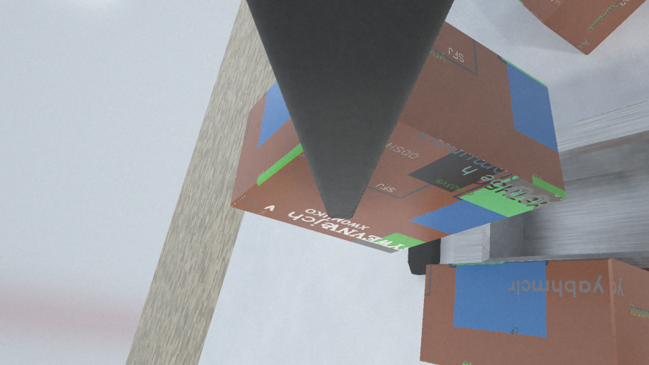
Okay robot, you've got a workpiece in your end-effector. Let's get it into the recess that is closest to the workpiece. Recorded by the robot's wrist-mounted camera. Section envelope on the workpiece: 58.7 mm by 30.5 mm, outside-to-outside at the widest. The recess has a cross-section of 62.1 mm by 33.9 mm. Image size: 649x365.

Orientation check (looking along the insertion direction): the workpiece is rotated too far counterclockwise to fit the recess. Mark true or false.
True

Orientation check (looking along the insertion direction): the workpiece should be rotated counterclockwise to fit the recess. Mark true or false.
False

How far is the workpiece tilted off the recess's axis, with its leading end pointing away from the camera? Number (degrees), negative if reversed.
-2

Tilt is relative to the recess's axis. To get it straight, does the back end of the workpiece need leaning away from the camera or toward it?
Toward the camera

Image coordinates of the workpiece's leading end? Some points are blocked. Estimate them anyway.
(460, 181)

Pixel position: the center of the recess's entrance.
(564, 203)

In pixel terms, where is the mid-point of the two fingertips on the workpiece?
(342, 148)

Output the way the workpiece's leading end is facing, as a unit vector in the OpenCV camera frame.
[0.84, 0.30, 0.44]

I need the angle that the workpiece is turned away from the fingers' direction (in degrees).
57°

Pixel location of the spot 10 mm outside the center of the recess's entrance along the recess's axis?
(546, 195)

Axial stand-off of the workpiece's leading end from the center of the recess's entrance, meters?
0.0481 m

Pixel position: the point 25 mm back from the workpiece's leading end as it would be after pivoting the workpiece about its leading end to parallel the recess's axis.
(392, 154)

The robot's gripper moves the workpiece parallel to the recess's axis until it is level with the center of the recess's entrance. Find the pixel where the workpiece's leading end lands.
(559, 220)
